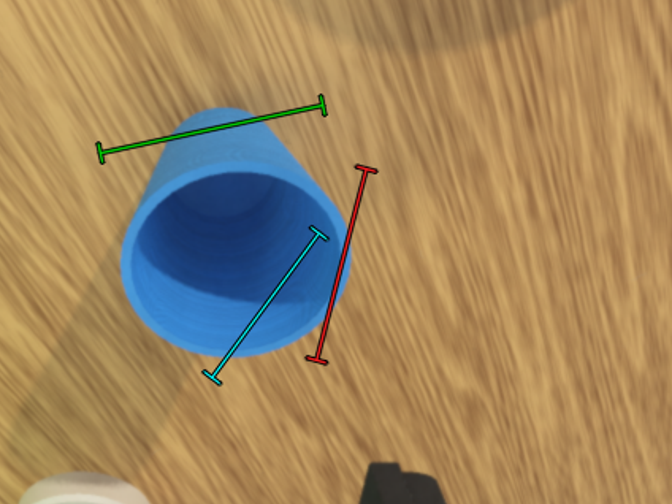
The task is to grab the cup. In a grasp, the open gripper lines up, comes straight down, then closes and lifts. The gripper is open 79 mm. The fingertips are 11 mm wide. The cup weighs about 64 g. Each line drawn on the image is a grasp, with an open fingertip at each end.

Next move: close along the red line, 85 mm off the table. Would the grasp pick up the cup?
No
